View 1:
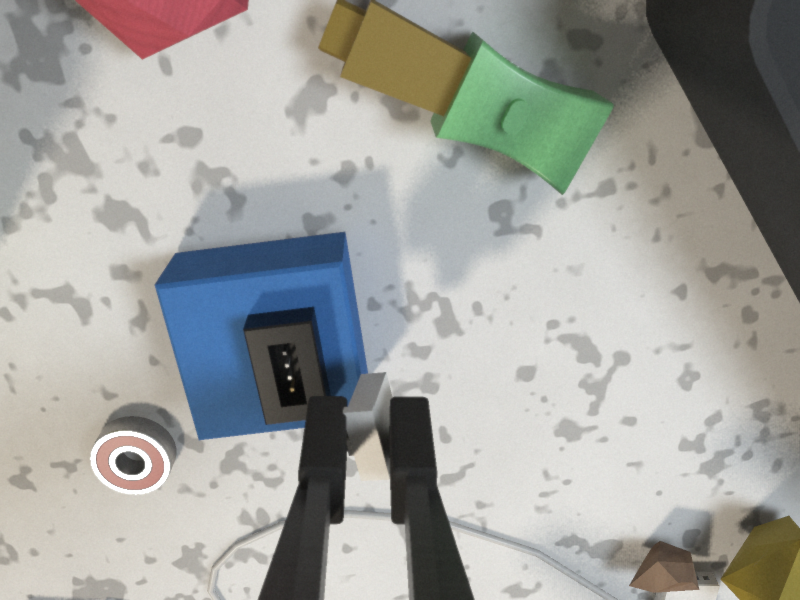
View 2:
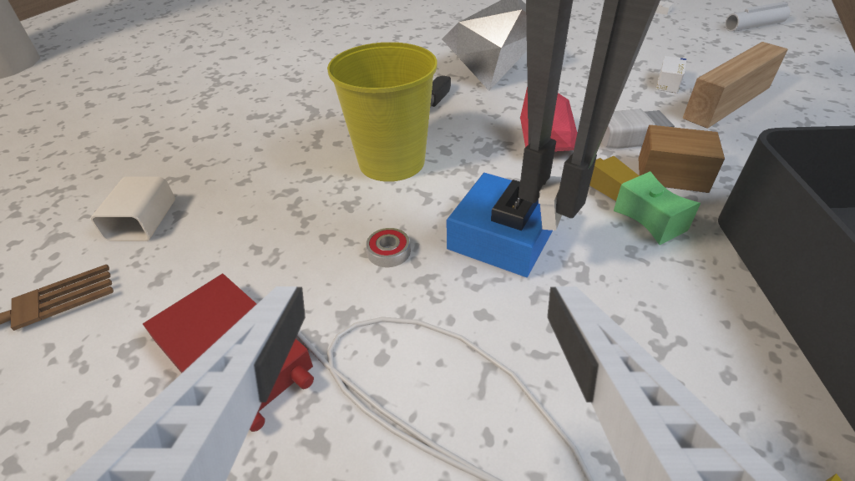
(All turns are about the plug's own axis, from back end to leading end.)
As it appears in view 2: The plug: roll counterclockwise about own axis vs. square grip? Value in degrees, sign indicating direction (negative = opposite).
13
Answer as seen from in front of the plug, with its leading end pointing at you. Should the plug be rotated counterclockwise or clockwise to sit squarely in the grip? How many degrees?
13° counterclockwise
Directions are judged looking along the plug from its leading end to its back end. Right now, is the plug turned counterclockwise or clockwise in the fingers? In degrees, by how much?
13° clockwise
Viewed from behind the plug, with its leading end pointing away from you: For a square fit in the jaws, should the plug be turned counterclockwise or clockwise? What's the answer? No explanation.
Clockwise
